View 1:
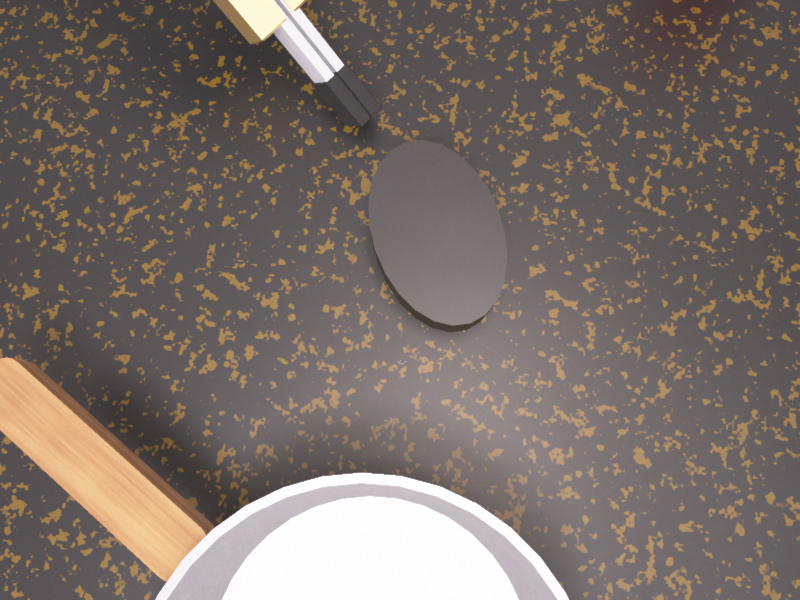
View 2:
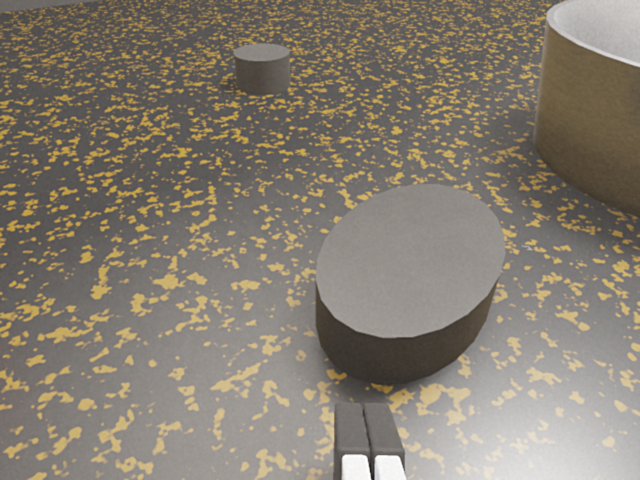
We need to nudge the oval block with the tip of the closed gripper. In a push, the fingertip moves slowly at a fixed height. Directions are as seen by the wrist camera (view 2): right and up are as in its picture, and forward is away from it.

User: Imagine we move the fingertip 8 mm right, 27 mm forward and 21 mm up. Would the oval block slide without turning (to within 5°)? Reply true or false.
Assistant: true
